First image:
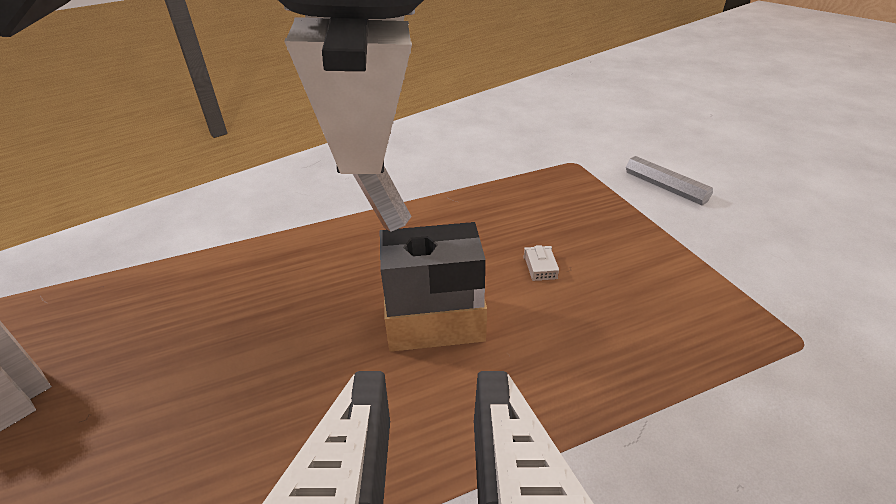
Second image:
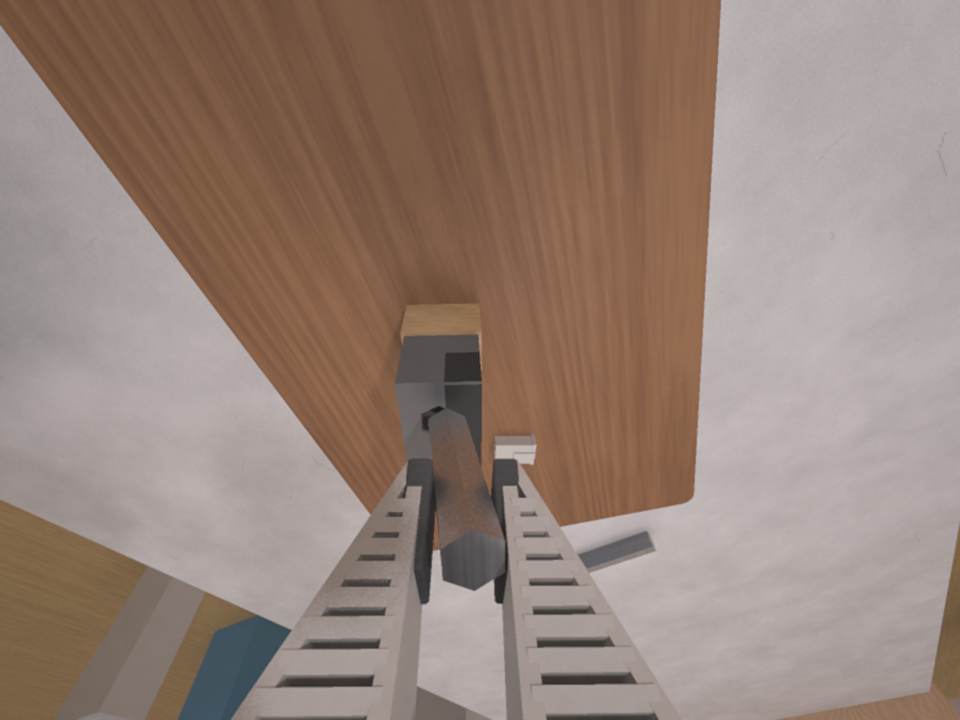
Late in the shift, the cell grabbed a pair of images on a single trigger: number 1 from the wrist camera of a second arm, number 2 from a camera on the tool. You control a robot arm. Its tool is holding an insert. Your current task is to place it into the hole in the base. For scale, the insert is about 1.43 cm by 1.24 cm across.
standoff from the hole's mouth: 12.5 mm
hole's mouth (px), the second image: (439, 422)
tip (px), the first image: (397, 222)
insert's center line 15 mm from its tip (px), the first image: (383, 196)
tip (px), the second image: (447, 427)
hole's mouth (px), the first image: (420, 246)
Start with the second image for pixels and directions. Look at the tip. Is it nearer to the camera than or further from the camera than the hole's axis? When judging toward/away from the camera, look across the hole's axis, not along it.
nearer
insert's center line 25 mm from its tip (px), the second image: (454, 463)
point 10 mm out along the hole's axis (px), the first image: (419, 229)
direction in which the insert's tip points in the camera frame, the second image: [-0.15, -0.25, 0.96]
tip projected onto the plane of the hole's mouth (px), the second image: (447, 402)
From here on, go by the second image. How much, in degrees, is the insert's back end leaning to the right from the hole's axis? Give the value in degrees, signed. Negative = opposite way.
5
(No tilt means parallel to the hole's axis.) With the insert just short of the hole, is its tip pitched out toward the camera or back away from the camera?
Back away from the camera
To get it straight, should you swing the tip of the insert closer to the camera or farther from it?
closer
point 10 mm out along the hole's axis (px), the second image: (438, 441)
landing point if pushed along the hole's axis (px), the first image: (400, 243)
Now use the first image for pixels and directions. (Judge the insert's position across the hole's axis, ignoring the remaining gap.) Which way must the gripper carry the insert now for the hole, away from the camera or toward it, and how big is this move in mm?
Toward the camera, 3.4 mm.
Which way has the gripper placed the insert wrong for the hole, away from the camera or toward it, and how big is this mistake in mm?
Away from the camera, 3.4 mm.
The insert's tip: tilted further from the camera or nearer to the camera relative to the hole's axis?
nearer
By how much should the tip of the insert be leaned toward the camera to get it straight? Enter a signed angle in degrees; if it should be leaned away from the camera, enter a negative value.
-7°
